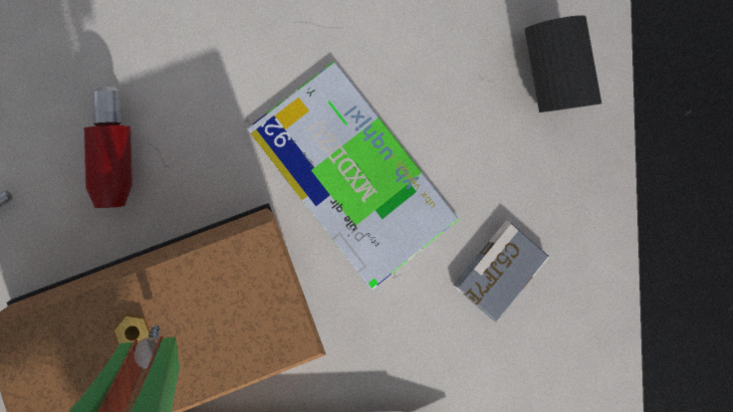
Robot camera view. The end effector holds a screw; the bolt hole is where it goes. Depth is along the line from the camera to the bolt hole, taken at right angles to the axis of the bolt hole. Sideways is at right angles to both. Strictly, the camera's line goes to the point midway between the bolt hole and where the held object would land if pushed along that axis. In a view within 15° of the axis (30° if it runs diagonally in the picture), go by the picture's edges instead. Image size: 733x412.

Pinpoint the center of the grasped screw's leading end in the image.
[155, 330]
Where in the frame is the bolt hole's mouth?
[132, 333]
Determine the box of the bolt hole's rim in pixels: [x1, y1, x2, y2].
[124, 325, 139, 340]
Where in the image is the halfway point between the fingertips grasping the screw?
[150, 354]
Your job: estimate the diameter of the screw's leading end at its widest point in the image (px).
10 px
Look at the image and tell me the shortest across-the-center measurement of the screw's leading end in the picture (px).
10 px
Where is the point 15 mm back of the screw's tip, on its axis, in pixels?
[151, 343]
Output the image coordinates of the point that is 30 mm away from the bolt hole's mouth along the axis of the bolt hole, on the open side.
[113, 369]
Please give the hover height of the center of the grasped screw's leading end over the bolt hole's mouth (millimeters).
2.5 mm
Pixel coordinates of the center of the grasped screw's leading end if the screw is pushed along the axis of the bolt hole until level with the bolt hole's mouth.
[156, 327]
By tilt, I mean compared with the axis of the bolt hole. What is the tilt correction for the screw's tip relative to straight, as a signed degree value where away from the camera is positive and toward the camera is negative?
-3°
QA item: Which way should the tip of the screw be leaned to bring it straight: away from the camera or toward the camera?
The tip should be leaned 3° toward the camera.
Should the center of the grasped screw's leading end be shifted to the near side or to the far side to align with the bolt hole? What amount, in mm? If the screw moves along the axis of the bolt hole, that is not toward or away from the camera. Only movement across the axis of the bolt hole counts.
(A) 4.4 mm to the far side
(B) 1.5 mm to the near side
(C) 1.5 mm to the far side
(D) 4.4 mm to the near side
A
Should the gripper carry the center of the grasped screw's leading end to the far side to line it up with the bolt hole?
yes
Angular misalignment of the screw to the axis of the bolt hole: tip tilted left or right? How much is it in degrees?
left, 1°
